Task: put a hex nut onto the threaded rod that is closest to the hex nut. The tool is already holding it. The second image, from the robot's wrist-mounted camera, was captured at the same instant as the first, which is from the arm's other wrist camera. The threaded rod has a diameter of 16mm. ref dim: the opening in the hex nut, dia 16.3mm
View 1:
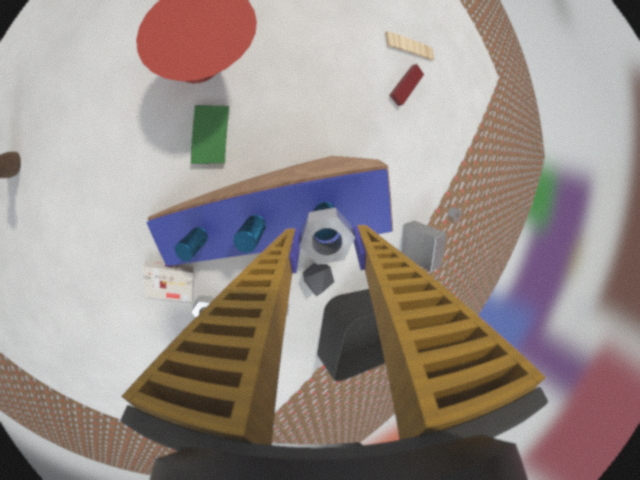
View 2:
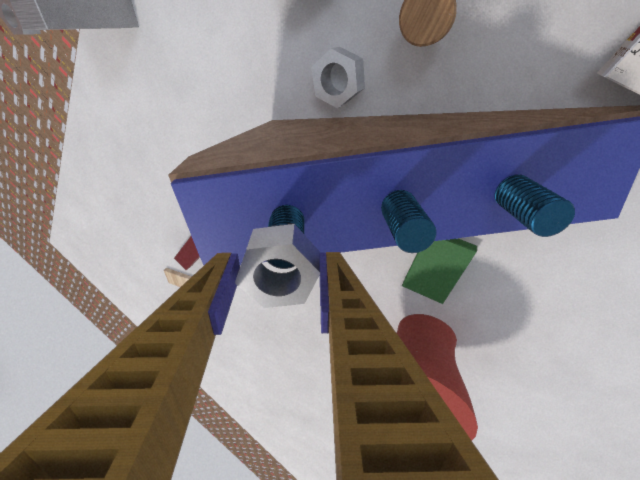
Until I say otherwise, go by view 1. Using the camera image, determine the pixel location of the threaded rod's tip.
(325, 229)

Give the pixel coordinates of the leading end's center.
(326, 230)

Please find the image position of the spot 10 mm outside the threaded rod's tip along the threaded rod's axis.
(325, 237)

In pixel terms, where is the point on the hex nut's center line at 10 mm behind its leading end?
(326, 238)

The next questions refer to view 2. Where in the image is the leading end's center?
(280, 255)

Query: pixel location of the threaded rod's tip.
(283, 253)

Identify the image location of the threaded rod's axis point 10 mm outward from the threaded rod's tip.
(281, 269)

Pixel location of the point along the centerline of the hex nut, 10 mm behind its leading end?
(278, 271)

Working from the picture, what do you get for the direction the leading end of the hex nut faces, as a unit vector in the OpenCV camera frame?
[-0.02, -0.52, 0.85]

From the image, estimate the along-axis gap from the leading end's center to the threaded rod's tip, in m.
0.0014 m

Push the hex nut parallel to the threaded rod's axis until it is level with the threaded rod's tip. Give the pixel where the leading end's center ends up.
(281, 253)

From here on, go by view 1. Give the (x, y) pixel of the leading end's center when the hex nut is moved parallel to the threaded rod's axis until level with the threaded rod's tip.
(326, 229)

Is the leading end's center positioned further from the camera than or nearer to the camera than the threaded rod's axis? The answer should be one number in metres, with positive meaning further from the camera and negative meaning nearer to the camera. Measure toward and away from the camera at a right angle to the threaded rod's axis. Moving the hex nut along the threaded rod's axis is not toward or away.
0.0000

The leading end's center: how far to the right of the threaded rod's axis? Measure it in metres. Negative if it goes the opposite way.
0.0008

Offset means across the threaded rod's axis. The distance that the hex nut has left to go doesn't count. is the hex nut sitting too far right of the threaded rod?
yes
